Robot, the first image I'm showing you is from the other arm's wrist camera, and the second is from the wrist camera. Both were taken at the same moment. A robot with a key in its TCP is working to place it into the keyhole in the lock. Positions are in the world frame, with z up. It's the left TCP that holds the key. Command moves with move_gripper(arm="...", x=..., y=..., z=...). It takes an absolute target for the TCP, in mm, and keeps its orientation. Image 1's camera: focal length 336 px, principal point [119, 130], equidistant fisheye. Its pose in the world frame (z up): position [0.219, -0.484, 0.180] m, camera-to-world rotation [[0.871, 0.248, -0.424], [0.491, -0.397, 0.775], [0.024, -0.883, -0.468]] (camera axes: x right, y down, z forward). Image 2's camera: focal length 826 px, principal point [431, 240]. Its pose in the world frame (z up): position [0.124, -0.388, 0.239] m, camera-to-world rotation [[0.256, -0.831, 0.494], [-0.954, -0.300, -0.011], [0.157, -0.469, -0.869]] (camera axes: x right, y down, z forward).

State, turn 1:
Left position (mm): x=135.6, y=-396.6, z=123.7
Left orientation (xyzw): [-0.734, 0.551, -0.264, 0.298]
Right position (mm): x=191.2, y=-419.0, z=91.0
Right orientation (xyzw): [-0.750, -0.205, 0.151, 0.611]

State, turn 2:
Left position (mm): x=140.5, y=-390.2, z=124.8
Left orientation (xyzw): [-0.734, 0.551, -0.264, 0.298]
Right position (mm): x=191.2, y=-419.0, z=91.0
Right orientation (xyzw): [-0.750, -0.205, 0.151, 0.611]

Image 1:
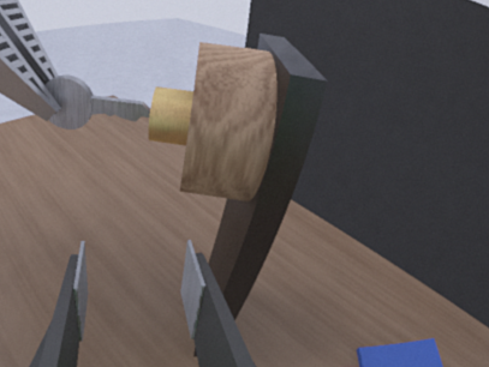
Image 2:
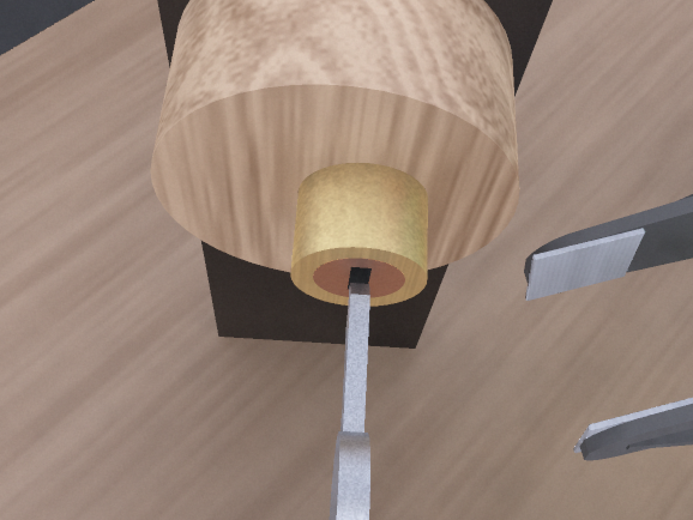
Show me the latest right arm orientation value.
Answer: [-0.750, -0.205, 0.151, 0.611]
